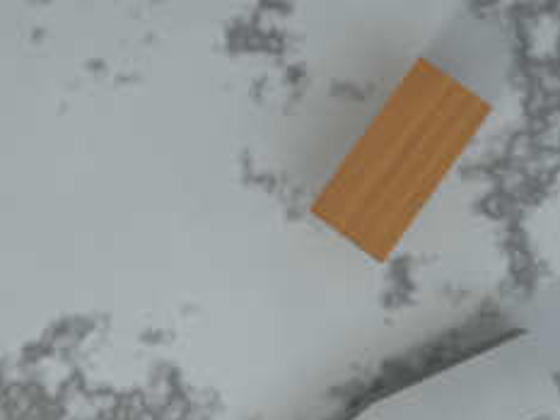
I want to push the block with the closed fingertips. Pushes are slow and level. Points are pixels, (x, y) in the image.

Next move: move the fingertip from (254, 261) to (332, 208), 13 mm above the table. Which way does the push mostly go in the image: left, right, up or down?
right

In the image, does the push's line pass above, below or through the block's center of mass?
Through it

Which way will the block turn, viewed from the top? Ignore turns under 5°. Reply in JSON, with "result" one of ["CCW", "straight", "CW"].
{"result": "straight"}
